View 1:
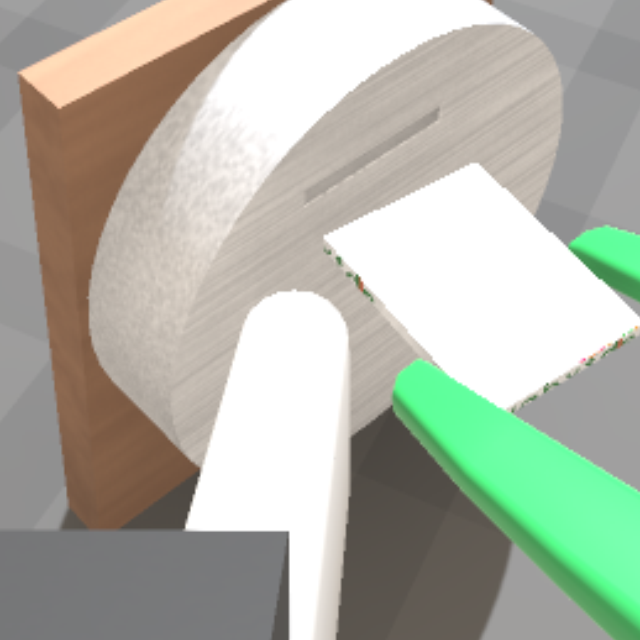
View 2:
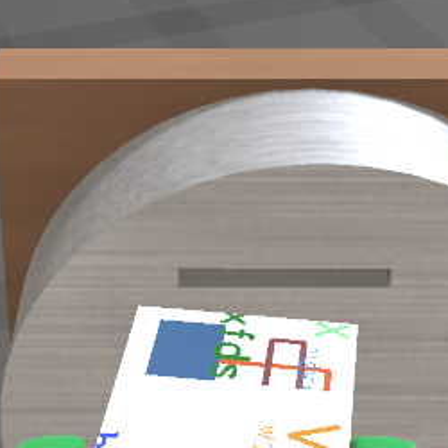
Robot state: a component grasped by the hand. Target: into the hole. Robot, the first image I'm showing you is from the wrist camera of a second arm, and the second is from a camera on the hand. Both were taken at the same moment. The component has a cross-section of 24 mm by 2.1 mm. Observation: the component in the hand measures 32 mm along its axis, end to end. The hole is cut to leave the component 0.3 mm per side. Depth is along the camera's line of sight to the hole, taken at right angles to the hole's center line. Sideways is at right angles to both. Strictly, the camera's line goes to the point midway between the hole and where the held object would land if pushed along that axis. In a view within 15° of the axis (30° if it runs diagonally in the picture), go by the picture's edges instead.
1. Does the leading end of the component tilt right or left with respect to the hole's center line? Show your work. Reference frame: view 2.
Leading end at (247, 321)
10 mm back along its center line: (236, 382)
If it were straight, that would be at (249, 382)
The difference has a component of 13.1 px left
At about 9.73 px/mm, that's 13.1 / 9.73 = 1.3 mm
Its tail end leans asin(1.3 / 10) = 7° that way, so its leading end points right
Answer: right

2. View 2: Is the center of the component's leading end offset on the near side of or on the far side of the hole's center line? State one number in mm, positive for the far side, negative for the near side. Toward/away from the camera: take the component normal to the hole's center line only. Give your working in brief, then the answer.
View 2: leading end at (247, 321), hole at (284, 279)
View 1: leading end at (400, 203), hole at (375, 154)
Let g be the gap along the axis, d the offset away from view 2's camera, and s the offset to the right in view 2
s ≈ -4.5 mm
In view 2 it looks 4.3 mm out along the axis: 0.59 g + 0.81 d + 0.02 s = 4.3
In view 1 it looks 6.3 mm out along the axis: 0.87 g + 0.41 d + 0.27 s = 6.3
Solving: g = 9.3 mm, d = -1.3 mm
Answer: -1.3

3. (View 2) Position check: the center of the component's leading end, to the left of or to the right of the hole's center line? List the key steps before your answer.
Leading end at (247, 321), hole at (284, 279)
Gap along the axis ≈ 9.3 mm
Pushed straight in, it lands at (245, 271)
Its miss has a component of 38.6 px left
Scale that way ≈ 8.64 px/mm
Offset = 38.6 / 8.64 = 4.5 mm
Answer: left
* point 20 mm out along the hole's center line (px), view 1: (485, 239)
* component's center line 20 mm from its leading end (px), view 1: (501, 306)
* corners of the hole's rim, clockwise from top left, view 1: (306, 190), (440, 106), (439, 120), (305, 205)
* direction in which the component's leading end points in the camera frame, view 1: [-0.60, -0.53, 0.60]
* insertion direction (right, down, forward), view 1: [-0.71, -0.48, 0.52]
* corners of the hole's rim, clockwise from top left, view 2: (178, 269), (391, 270), (389, 288), (179, 288)
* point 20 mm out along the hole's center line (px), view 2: (293, 395)
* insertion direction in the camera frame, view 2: [0.00, -0.42, 0.91]
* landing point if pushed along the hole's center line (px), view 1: (350, 164)
